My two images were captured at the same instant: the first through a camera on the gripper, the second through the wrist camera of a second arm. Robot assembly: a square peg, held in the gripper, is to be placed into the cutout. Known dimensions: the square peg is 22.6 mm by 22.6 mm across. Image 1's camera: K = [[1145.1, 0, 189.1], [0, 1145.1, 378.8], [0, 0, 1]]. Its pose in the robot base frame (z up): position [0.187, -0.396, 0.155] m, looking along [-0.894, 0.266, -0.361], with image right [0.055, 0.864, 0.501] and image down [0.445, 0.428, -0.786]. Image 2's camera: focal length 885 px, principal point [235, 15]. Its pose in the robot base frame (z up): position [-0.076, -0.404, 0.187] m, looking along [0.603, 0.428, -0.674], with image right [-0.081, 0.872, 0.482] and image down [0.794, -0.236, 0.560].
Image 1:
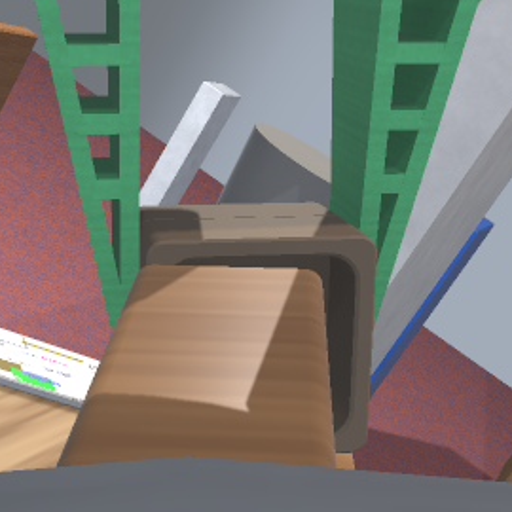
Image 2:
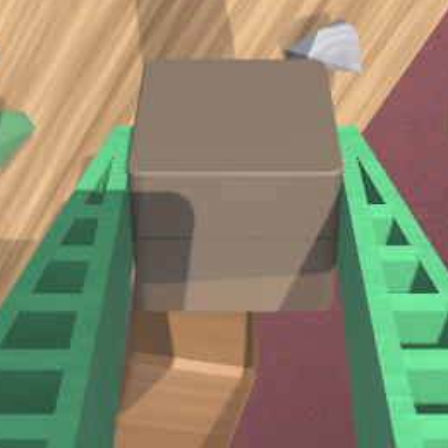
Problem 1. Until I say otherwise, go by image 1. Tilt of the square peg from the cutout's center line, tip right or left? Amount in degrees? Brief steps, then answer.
Tip at [227, 351]
20 mm back along its center line: [217, 417]
If it were straight, that would be at [258, 404]
The difference has a component of 39.7 px left
At about 9.11 px/mm, that's 39.7 / 9.11 = 4.4 mm
Its back end leans asin(4.4 / 20) = 13° that way, so its tip points right
Answer: Right, 13 degrees
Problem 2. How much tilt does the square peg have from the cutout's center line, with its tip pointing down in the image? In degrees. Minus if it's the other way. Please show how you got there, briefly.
Tip at [227, 351]
20 mm back along its center line: [217, 417]
If it were straight, that would be at [258, 404]
The difference has a component of 13.3 px down in the image
At about 8.69 px/mm, that's 13.3 / 8.69 = 1.5 mm
Its back end leans asin(1.5 / 20) = 4° that way, so its tip points up in the image
Answer: -4
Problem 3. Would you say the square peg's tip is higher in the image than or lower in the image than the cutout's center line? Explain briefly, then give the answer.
Tip at [227, 351], cutout at [261, 352]
Gap along the axis ≈ 12.0 mm
Pushed straight in, it lands at [212, 325]
Its miss has a component of 28.1 px up in the image
Scale that way ≈ 7.1 px/mm
Offset = 28.1 / 7.1 = 4.0 mm
Answer: Higher
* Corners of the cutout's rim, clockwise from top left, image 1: [167, 261], [358, 256], [349, 435], [168, 444]
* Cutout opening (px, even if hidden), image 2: [235, 242]
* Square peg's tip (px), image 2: [196, 309]
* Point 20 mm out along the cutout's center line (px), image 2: [235, 324]
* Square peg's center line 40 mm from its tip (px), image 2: [157, 437]
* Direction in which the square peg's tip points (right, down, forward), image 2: [0.22, -0.81, -0.54]
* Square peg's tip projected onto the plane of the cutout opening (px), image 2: [194, 259]
